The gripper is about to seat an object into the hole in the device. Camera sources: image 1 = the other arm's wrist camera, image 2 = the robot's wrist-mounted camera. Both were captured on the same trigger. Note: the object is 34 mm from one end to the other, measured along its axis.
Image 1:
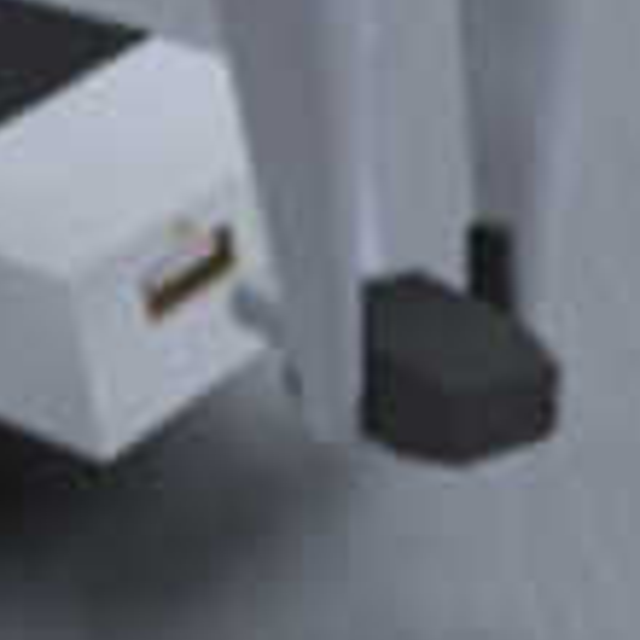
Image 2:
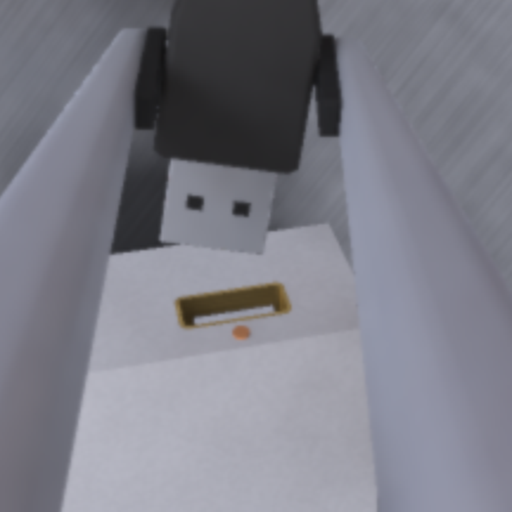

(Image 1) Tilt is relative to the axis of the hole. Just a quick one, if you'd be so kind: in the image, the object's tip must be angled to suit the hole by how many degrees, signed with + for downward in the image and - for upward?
+7°
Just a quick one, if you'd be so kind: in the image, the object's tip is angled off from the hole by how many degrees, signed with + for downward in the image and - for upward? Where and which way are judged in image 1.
-7°
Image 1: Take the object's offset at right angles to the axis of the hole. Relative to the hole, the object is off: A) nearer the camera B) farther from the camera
B
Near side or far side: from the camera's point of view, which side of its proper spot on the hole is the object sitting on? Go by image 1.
Far side
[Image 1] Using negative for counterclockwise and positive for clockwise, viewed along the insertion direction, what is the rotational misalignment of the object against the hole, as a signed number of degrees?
+12°
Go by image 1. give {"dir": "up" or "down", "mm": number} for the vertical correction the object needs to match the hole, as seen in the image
{"dir": "down", "mm": 1.6}
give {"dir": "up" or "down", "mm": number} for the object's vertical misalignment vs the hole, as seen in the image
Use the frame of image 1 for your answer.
{"dir": "up", "mm": 1.6}
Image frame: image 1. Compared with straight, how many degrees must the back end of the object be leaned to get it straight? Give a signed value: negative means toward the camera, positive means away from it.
+7°
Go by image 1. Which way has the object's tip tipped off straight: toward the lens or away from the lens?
Away from the lens, by 7°.
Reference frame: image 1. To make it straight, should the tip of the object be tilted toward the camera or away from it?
The tip should be tilted 7° toward the camera.
